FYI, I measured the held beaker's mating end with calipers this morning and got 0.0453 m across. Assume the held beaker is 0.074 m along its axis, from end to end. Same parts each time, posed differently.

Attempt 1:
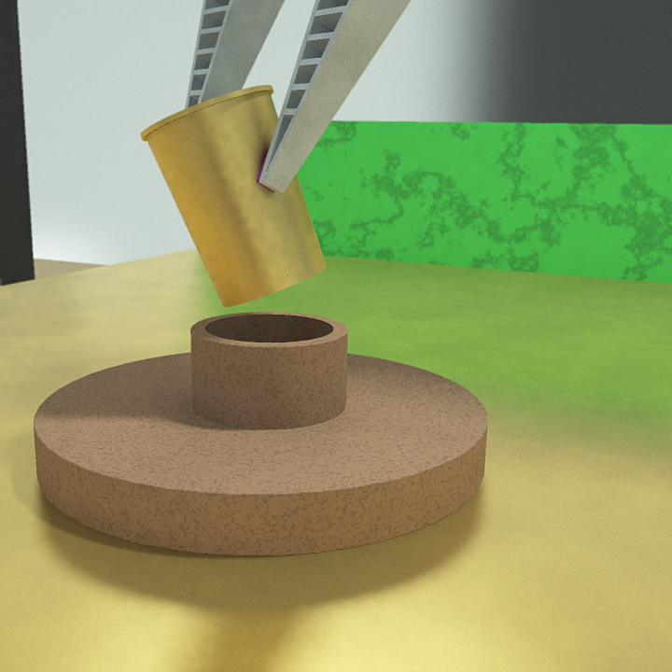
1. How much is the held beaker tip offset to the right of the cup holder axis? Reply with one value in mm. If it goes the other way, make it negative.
1.9
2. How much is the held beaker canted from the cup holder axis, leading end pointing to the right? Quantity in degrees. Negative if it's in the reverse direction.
21

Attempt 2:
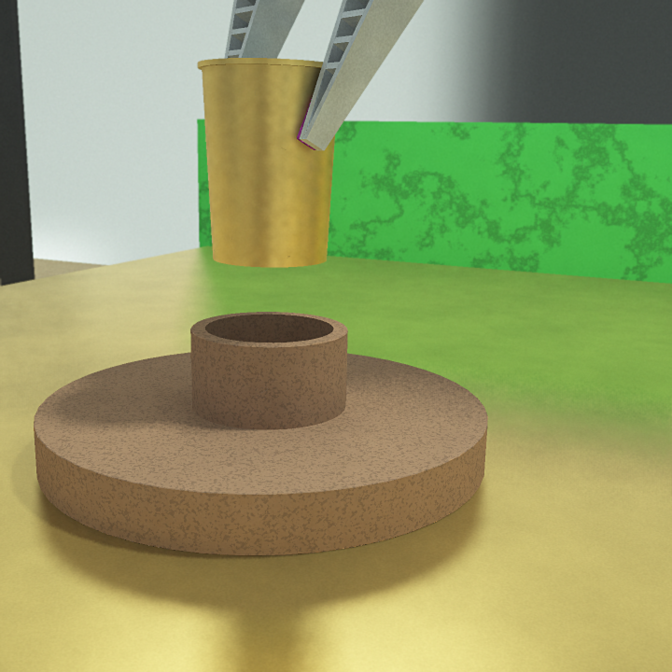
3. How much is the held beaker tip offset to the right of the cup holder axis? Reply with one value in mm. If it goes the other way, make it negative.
0.0
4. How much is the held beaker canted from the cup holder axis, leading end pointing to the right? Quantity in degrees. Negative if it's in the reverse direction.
0

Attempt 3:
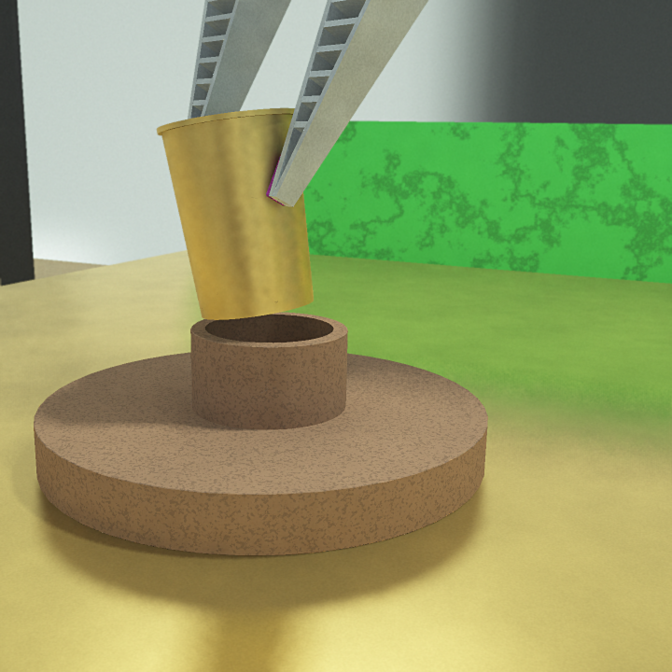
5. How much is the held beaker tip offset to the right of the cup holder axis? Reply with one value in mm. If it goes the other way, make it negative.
-4.8
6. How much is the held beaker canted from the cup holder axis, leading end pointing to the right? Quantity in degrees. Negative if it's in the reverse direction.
9

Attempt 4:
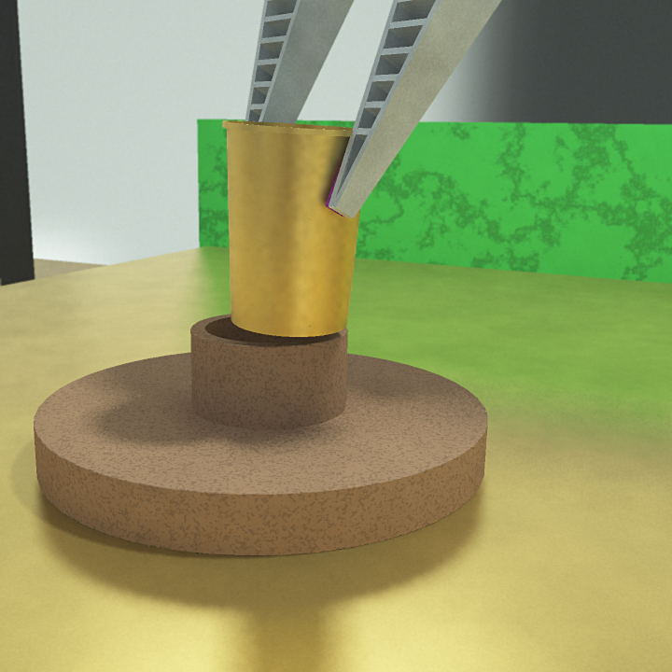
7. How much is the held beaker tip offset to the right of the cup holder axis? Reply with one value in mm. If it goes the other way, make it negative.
7.8
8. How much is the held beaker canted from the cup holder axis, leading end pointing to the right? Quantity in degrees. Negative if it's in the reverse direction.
-2

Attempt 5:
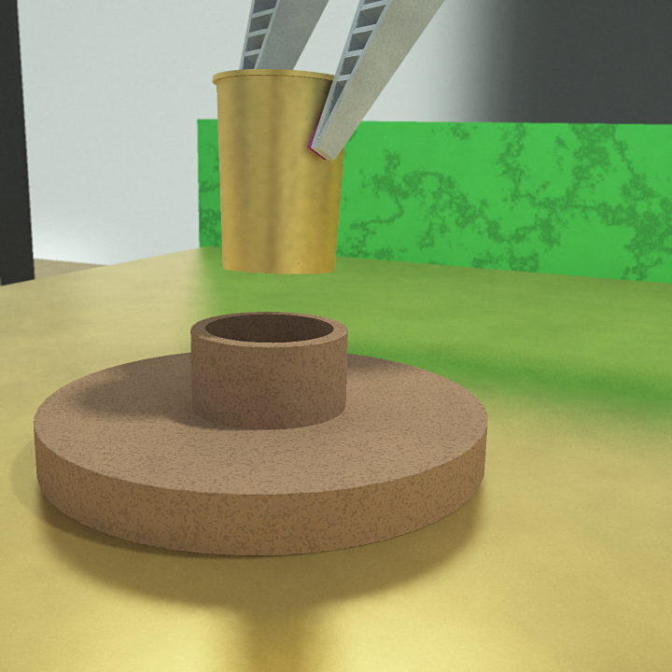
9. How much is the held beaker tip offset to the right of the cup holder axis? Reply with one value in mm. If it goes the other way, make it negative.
3.6
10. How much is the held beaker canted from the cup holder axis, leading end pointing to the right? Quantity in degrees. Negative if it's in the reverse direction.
-1

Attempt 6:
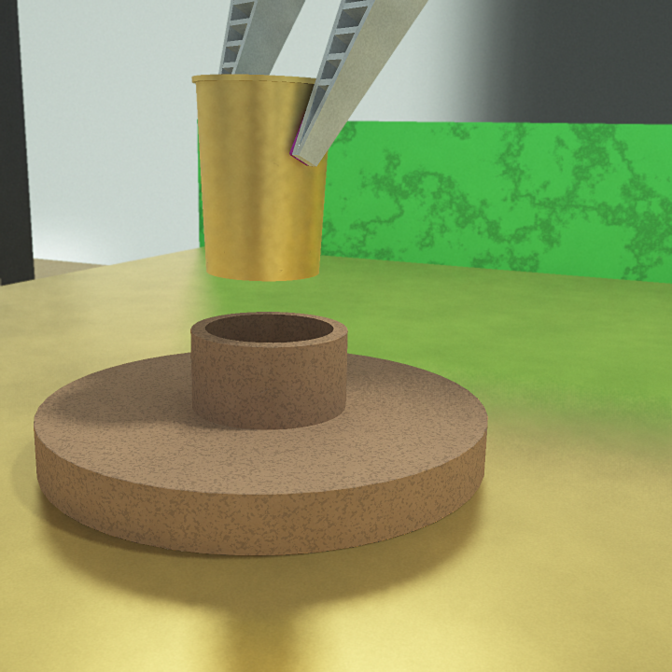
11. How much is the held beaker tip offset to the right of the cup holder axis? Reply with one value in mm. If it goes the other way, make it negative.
-2.8
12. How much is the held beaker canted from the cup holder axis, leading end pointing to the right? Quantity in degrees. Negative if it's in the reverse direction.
0

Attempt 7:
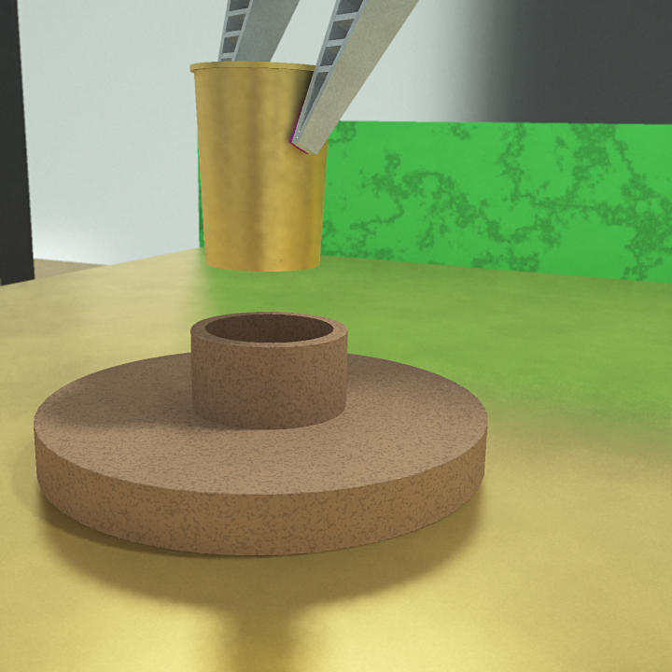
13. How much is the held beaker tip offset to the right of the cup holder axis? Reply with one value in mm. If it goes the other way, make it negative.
-2.8
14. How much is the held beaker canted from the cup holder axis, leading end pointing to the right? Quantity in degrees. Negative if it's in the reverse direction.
0

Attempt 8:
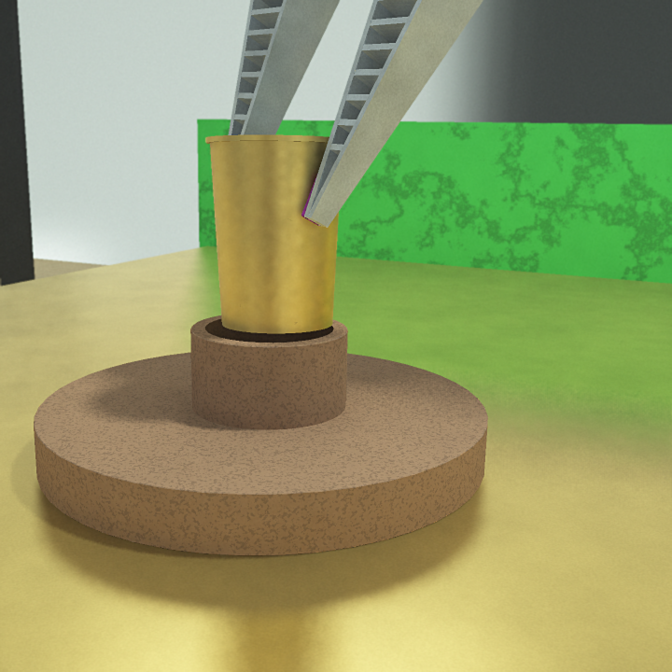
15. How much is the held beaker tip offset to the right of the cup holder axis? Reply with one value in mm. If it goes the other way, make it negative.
3.2
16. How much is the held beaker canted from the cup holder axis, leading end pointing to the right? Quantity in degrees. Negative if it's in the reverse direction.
1
